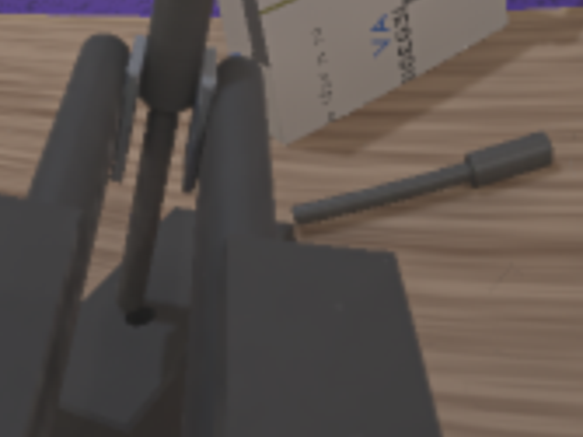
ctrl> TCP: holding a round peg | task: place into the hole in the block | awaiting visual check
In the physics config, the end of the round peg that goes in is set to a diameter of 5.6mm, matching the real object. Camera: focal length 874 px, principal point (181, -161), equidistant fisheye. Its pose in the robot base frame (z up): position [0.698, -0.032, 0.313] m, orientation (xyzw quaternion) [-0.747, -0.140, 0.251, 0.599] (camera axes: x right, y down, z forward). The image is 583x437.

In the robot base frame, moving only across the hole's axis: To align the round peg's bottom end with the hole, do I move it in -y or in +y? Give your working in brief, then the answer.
Move right ≈ 1.1 mm, along [0.71, 0.71, 0.00]
Move away from the camera ≈ -4.0 mm, along [-0.71, 0.71, 0.00]
y: 1.1 × 0.71 + -4.0 × 0.71 = -2.1 mm
Answer: -y
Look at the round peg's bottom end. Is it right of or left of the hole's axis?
Left
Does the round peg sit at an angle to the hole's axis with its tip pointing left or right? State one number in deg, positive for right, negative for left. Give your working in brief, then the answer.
Tip at (129, 301)
50 mm back along its center line: (168, 84)
If it were straight, that would be at (62, 80)
The difference has a component of 99.6 px right
At about 5.84 px/mm, that's 99.6 / 5.84 = 17.1 mm
Its rear end leans asin(17.1 / 50) = 20° that way, so its tip points left
Answer: -20
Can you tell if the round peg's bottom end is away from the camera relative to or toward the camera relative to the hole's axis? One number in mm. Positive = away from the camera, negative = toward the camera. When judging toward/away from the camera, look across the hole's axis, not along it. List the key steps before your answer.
Tip at (129, 301), hole at (139, 315)
Gap along the axis ≈ 1.2 mm
Pushed straight in, it lands at (130, 305)
Its miss has a component of 12.2 px away from the camera
Scale that way ≈ 3.07 px/mm
Offset = 12.2 / 3.07 = 4.0 mm
Answer: +4.0
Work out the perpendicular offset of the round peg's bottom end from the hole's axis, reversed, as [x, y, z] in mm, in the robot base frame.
[3.6, -2.1, 0.0]
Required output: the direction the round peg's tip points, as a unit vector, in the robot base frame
[-0.33, -0.15, -0.93]
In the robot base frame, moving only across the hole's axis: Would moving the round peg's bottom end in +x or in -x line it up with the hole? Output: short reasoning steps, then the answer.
Move right ≈ 1.1 mm, along [0.71, 0.71, 0.00]
Move away from the camera ≈ -4.0 mm, along [-0.71, 0.71, 0.00]
x: 1.1 × 0.71 + -4.0 × -0.71 = 3.6 mm
Answer: +x
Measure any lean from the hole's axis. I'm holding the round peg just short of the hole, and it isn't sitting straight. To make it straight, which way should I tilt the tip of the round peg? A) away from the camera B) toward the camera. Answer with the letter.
B
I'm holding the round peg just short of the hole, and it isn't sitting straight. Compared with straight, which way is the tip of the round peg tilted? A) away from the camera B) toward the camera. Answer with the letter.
A
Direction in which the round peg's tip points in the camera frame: [-0.16, 0.97, 0.20]
